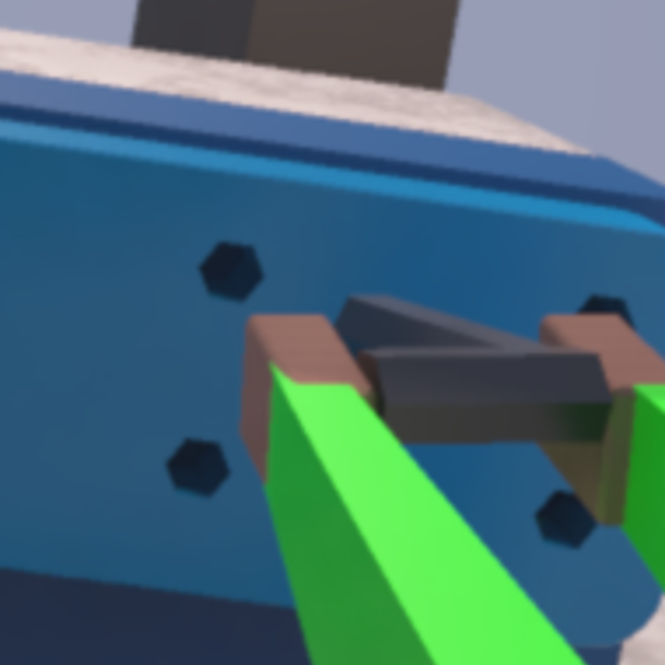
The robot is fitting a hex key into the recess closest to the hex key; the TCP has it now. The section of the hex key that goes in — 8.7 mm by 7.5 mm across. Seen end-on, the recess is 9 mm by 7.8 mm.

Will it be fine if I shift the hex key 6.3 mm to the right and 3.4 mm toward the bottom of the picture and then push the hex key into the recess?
No. That move goes the wrong way. Tilt the hex key's tail end 10 degrees toward the bottom of the picture, pivoting on its leading end. Turn it 9 degrees clockwise, as seen from its tail end. Shift the hex key 6.3 mm to the left and 3.4 mm toward the bottom of the picture. Then guide it straight in.
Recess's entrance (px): [231, 272]
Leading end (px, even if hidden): [367, 329]
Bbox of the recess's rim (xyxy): [199, 241, 263, 302]
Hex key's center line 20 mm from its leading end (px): [435, 355]
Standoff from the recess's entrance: 35.3 mm
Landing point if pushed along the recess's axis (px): [280, 246]
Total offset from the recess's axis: 7.2 mm
